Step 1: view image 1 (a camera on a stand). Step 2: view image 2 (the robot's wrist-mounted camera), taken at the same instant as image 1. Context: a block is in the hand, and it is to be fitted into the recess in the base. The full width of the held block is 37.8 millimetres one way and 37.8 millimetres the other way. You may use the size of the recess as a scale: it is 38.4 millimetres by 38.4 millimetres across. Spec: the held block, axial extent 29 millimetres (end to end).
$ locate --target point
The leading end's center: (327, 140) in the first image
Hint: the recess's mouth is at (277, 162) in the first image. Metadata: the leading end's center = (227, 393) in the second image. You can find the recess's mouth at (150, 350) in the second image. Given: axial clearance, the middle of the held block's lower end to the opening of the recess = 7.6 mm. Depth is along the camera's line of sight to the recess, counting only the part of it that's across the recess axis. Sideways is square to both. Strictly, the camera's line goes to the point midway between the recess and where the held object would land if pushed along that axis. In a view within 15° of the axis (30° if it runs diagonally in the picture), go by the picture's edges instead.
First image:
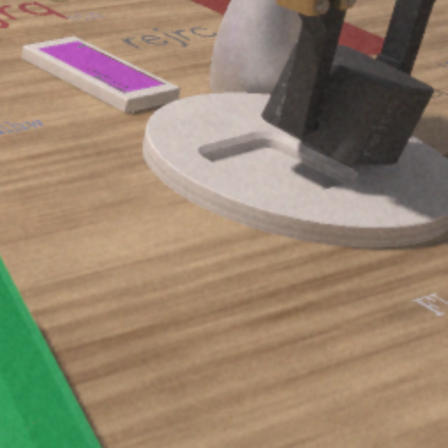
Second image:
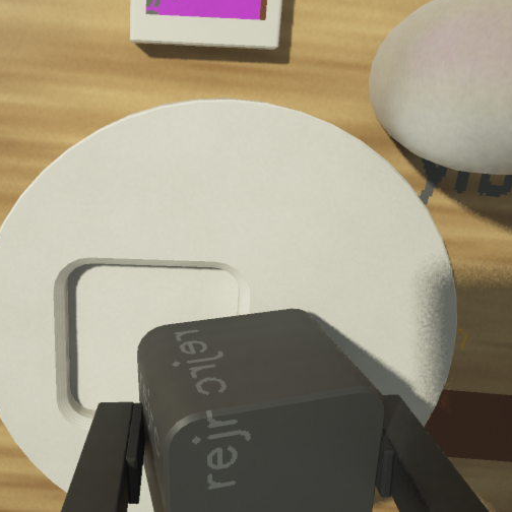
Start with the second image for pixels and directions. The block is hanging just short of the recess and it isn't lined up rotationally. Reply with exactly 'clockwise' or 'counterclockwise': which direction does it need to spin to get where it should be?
clockwise
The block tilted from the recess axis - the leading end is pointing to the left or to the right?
Left
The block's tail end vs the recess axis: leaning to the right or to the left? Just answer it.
Right
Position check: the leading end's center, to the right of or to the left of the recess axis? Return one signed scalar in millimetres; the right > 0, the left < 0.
16
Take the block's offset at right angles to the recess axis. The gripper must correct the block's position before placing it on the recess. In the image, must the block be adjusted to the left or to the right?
To the left
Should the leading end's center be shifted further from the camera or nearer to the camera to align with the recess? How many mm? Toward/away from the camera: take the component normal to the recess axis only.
Nearer, 7 mm
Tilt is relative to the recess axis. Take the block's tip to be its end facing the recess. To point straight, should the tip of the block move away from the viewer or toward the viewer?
away
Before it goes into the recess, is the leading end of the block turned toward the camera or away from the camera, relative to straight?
toward
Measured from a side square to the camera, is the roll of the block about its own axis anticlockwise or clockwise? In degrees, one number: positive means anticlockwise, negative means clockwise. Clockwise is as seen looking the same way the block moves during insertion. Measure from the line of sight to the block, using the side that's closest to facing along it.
-22
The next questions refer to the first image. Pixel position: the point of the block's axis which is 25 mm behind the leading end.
(360, 74)
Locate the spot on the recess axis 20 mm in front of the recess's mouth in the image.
(291, 109)
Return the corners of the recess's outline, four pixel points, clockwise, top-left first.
(196, 150), (269, 131), (360, 175), (286, 197)
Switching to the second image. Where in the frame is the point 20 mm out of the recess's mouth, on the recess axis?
(145, 400)
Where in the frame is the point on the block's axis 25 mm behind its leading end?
(269, 479)
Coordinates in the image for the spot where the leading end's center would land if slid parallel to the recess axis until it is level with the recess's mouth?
(224, 374)
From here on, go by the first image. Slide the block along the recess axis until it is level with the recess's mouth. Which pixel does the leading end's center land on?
(322, 160)
